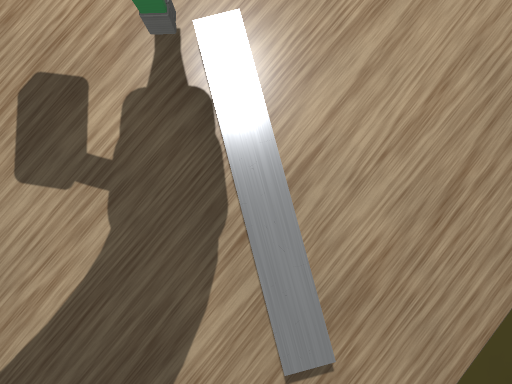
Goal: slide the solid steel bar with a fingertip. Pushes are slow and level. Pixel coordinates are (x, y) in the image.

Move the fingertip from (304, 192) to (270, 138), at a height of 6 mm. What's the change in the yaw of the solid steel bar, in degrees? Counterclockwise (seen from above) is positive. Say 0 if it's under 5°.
0

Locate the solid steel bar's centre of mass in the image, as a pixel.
(260, 184)
